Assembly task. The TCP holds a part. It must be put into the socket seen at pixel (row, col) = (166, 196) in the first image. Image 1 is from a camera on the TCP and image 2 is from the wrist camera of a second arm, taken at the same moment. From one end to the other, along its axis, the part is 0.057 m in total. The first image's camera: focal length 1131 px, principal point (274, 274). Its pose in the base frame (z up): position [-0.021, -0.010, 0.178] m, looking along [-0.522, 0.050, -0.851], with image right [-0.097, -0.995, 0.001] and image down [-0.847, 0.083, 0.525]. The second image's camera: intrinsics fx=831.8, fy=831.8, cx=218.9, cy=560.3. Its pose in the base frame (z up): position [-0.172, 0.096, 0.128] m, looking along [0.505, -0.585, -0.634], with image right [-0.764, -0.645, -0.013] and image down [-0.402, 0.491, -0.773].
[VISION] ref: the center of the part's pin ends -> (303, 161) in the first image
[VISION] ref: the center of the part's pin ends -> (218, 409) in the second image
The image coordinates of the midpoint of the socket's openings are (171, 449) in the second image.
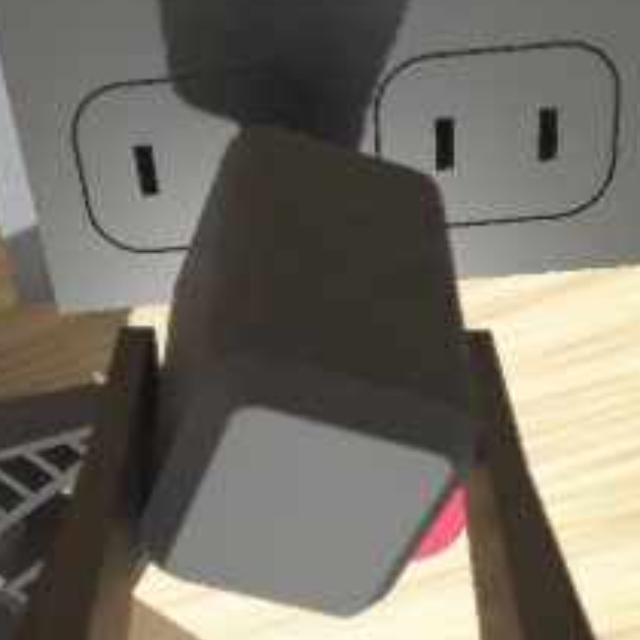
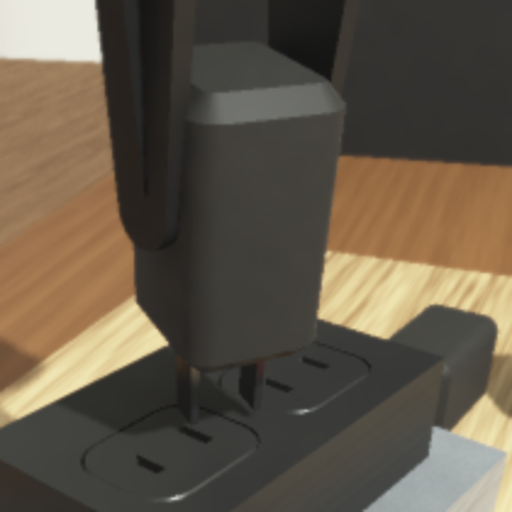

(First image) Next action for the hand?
Swing the part's tail end 6° toward the viewer, pivoting on its leading end. Turn it 25° anticlockwise, as seen from its tail end. Shift the part 1.3 cm to the left and 0.2 cm away from the viewer. Then push it straight in.
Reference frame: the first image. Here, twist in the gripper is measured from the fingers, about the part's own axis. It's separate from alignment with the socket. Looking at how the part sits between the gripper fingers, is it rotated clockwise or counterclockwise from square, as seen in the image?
Clockwise
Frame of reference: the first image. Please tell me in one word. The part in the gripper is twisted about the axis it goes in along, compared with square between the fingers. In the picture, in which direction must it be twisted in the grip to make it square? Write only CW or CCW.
CCW
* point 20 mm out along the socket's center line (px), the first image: (186, 246)
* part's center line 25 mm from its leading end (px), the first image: (303, 287)
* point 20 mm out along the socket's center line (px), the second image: (165, 343)
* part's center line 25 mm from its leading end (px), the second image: (224, 282)
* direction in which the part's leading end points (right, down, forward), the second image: [-0.04, 0.71, 0.70]
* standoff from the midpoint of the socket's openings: 0.2 cm
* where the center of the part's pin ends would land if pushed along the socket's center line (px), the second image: (219, 419)
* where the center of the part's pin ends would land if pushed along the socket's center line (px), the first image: (303, 154)
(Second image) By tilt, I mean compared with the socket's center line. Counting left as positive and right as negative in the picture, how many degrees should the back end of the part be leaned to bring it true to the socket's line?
3°
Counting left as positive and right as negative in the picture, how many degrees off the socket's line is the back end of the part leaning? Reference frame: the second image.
-3°
